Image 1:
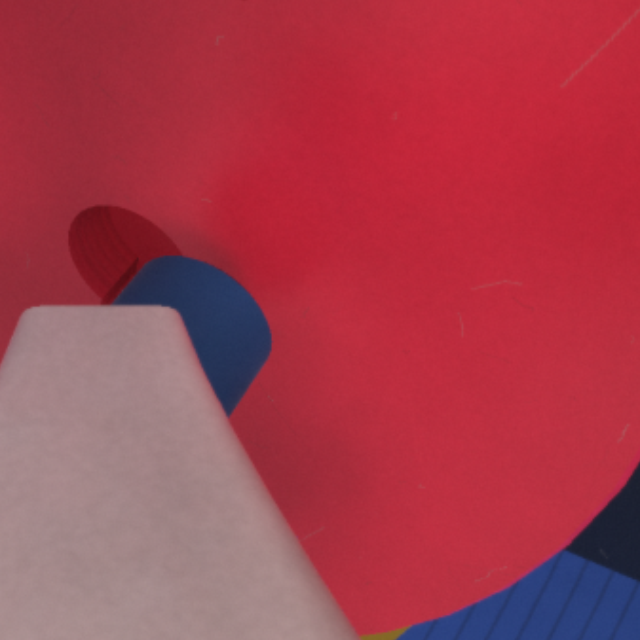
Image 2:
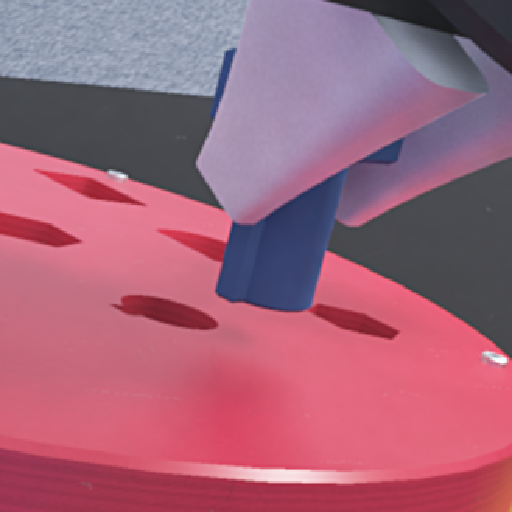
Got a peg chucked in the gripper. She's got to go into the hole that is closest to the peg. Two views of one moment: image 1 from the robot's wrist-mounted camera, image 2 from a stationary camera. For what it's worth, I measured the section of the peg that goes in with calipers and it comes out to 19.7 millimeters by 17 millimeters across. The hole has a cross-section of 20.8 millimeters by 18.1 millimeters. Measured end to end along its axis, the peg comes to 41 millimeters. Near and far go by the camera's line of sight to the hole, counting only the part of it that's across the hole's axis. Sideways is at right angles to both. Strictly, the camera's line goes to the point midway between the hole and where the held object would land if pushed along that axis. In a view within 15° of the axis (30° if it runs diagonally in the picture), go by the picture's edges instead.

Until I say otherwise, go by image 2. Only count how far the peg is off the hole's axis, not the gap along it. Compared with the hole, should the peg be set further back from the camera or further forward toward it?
Further back
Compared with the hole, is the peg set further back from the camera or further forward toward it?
Further forward
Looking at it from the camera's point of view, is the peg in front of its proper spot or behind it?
front
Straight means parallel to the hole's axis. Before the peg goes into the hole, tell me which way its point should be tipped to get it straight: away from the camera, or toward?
Toward
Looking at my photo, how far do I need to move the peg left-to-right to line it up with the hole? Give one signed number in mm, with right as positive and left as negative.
-15 mm
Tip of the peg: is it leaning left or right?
Right.
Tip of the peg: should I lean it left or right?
Left.
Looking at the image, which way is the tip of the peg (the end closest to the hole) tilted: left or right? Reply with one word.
right
